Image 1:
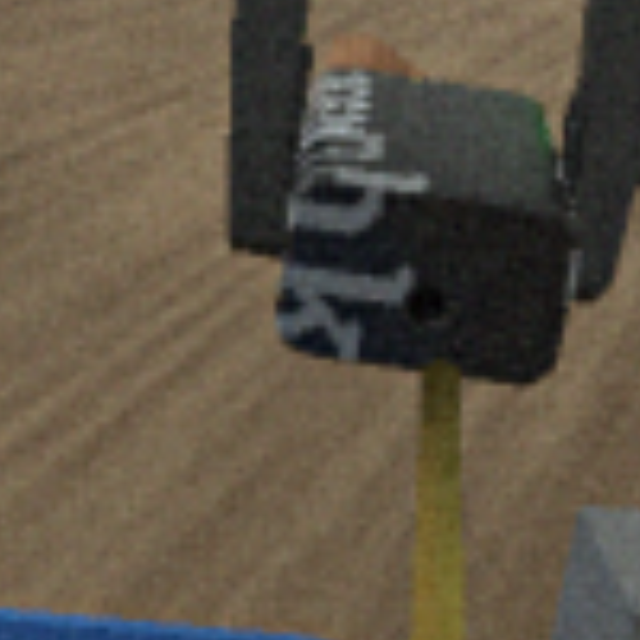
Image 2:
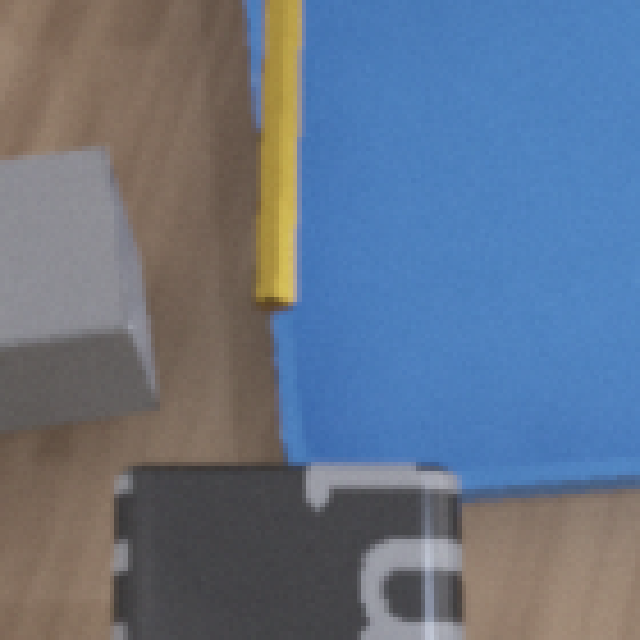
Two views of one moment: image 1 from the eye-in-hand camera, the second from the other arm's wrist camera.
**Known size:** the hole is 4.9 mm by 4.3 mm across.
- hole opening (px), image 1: (425, 306)
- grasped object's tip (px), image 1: (439, 378)
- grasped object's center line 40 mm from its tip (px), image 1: (438, 563)
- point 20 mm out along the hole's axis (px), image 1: (427, 375)
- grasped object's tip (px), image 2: (273, 306)
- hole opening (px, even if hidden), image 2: (286, 492)
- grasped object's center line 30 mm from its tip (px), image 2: (281, 46)
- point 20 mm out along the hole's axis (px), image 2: (285, 304)
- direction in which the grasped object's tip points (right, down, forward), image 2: [-0.02, 0.97, -0.22]
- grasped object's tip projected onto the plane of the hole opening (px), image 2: (273, 493)
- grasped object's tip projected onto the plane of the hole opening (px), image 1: (436, 310)
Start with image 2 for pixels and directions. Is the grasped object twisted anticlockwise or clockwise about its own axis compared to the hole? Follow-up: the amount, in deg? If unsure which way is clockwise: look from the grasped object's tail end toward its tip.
Unclear from this view: probably between 7° clockwise and 32° anticlockwise. A closer look or another angle would help.
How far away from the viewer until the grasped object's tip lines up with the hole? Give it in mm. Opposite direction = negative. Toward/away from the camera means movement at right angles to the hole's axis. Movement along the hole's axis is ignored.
0
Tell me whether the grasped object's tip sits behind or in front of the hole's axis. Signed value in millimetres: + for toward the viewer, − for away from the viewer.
0
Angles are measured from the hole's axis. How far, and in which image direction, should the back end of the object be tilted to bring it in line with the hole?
2° to the left
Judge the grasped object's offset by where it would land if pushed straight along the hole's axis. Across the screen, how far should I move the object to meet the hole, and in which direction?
1 mm to the right
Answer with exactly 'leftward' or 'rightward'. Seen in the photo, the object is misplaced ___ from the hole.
leftward
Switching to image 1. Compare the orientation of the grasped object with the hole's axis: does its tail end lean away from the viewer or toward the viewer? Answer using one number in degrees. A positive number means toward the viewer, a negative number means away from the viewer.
1
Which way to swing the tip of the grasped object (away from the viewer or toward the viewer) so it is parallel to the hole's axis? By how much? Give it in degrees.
toward, 1°
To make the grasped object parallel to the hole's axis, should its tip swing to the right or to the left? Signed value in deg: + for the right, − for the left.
-1
